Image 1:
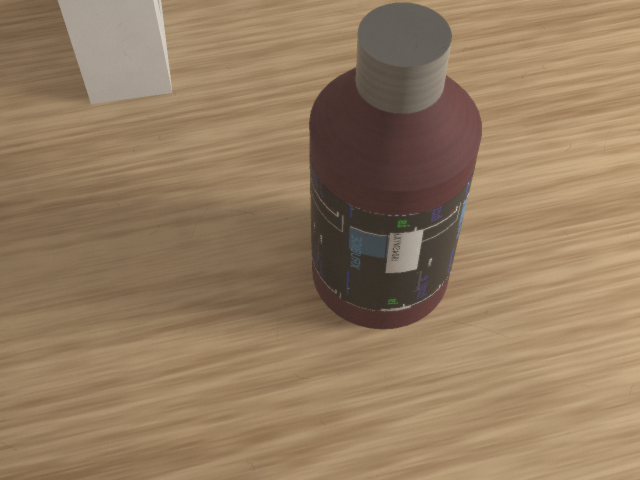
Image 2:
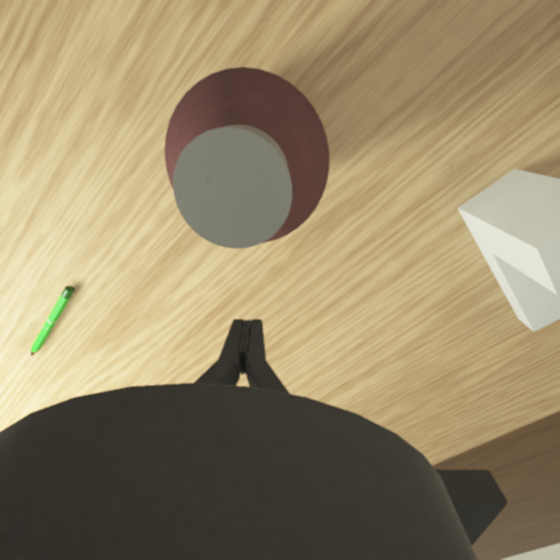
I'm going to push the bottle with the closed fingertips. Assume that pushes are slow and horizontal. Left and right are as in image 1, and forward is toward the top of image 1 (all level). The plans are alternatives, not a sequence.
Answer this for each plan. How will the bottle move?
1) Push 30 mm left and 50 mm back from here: It starts to tip over.
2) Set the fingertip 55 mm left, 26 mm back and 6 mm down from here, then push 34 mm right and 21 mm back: It starts to tip over.
